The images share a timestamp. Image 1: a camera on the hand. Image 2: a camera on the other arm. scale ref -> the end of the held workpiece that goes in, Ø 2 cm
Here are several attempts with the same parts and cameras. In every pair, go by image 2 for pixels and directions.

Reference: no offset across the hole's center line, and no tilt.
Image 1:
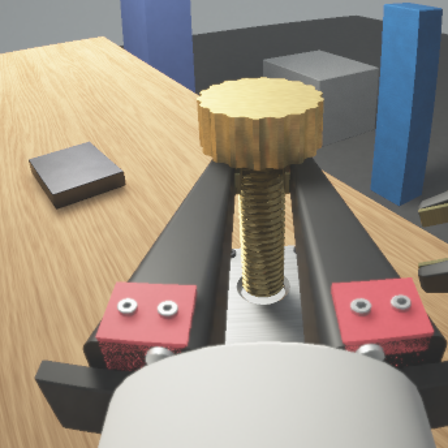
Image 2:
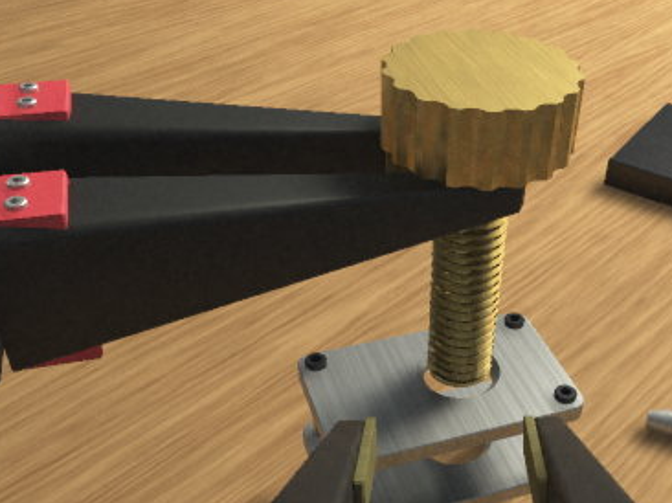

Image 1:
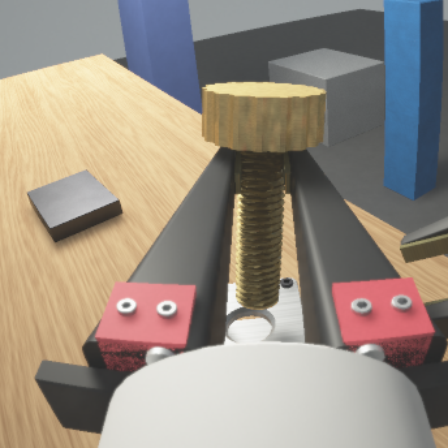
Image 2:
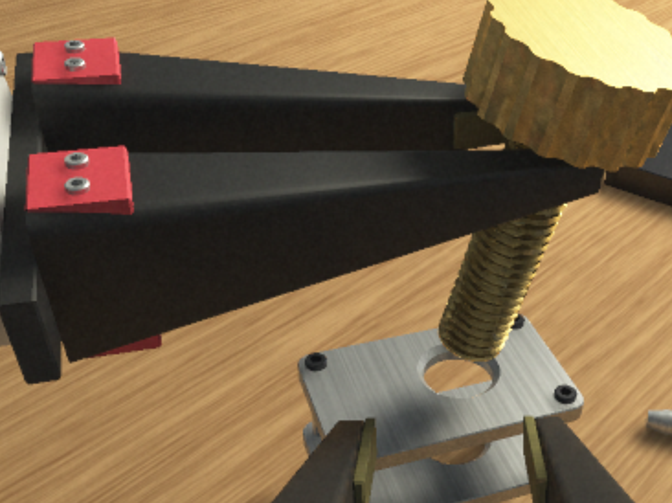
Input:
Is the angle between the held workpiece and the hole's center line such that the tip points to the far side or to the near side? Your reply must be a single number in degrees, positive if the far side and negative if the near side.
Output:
2.5
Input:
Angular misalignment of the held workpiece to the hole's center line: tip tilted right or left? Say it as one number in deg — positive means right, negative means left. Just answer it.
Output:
-12.7
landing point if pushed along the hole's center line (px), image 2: [465, 381]
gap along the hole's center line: 17 mm
